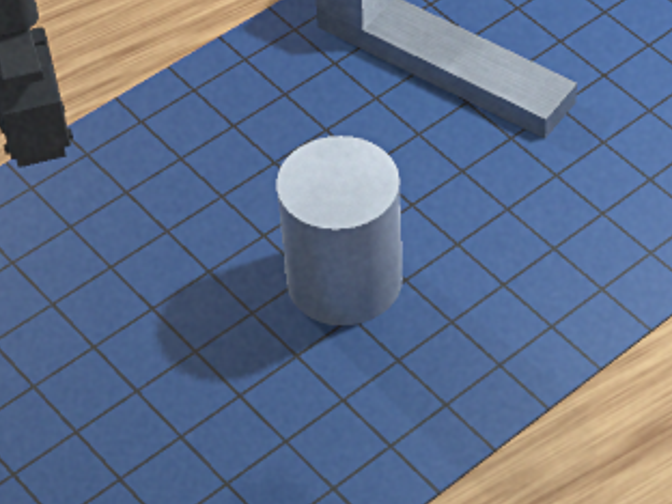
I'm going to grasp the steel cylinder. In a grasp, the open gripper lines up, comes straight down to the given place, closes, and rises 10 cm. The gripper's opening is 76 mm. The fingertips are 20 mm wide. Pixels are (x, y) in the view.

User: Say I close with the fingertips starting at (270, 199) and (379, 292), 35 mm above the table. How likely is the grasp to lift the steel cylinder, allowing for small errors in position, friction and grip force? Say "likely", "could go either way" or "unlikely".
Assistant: likely
